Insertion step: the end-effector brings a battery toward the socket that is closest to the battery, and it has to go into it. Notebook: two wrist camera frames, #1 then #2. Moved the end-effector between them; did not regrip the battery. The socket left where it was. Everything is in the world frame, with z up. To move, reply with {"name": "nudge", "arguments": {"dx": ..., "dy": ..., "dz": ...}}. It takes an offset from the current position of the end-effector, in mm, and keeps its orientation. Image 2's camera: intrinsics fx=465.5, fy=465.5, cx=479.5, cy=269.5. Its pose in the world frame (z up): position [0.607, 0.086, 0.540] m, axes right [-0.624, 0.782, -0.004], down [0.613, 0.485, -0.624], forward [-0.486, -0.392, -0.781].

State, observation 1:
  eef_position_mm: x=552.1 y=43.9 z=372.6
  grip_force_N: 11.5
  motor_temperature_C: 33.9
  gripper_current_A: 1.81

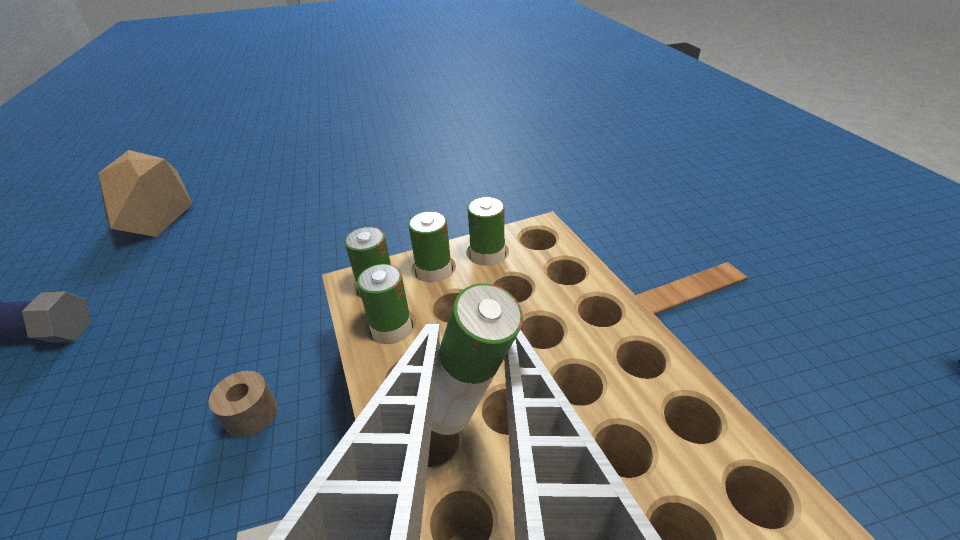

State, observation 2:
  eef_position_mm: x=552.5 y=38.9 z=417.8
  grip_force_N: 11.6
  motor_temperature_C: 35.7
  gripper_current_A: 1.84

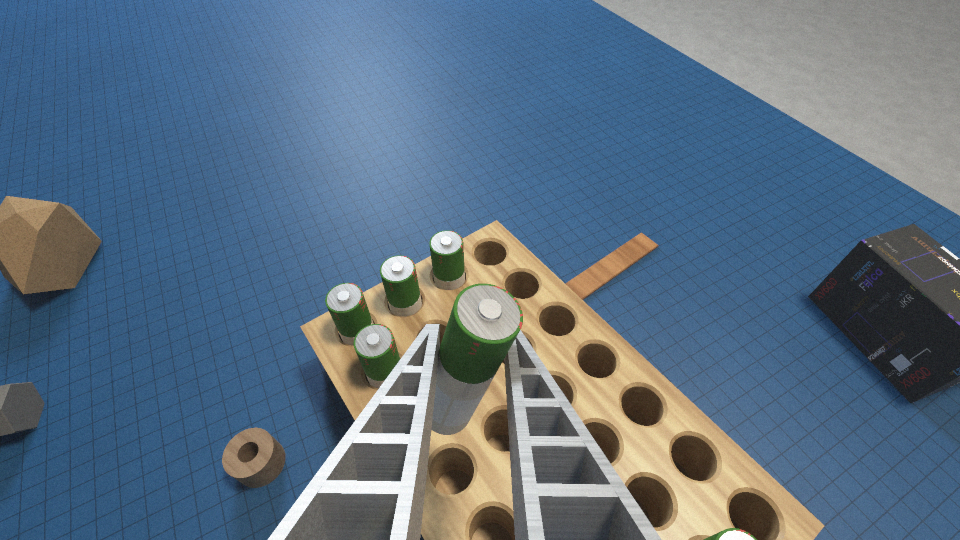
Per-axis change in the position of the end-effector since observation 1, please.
x=0.4 y=-5.0 z=45.2
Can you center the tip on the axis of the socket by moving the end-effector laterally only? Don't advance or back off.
{"name": "nudge", "arguments": {"dx": 5.1, "dy": 3.2, "dz": 0.0}}
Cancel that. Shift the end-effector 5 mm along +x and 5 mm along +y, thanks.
{"name": "nudge", "arguments": {"dx": 5.0, "dy": 5.0, "dz": 0.0}}
